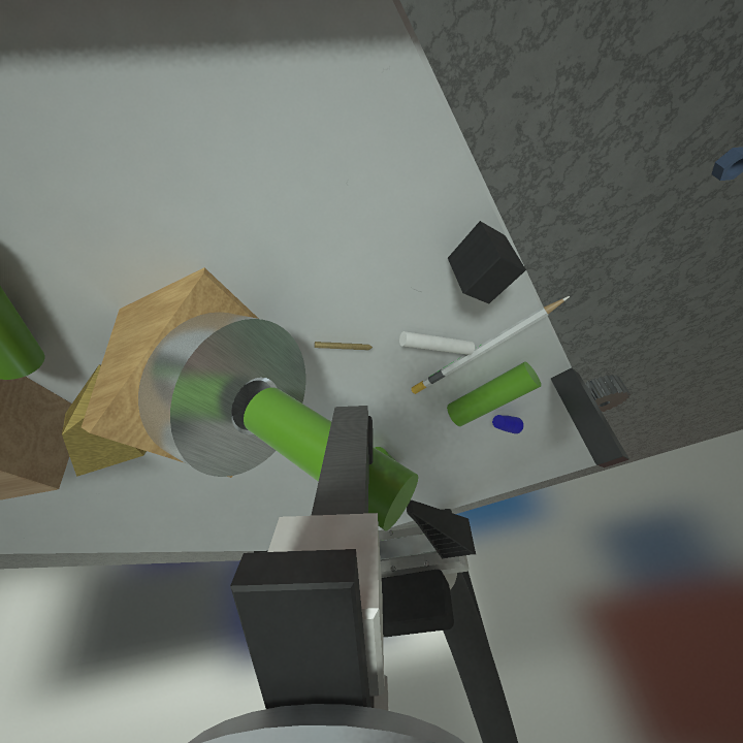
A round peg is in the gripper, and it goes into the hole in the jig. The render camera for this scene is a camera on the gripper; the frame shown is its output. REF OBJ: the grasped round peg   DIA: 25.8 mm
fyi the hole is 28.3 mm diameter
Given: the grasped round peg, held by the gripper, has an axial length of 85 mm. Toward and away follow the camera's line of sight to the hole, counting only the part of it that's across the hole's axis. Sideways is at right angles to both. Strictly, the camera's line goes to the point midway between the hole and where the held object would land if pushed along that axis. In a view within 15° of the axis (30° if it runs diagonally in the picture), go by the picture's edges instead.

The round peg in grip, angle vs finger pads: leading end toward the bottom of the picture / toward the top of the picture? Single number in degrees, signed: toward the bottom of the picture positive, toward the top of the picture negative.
-14
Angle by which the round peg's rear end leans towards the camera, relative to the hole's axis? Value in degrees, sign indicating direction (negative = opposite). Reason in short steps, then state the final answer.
If it were straight, the round peg would be seen about 46° from end-on
It's seen about 51° from end-on
Its rear end leans 51 - 46 = 5° further from the camera, so its leading end points nearer to the camera
Final answer: -5
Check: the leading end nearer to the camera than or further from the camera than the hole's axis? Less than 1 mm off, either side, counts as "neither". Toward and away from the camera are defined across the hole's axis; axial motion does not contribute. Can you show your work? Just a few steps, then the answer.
Leading end at (264, 409), hole at (256, 406)
Gap along the axis ≈ 10.4 mm
Pushed straight in, it lands at (251, 404)
Its miss has a component of 5.5 px nearer to the camera
Scale that way ≈ 1.37 px/mm
Offset = 5.5 / 1.37 = 4.0 mm
Final answer: nearer
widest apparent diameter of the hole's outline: 53 px
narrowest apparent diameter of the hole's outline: 38 px
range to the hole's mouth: 20.1 cm
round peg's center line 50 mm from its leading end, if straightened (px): (341, 439)
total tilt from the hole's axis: 11°
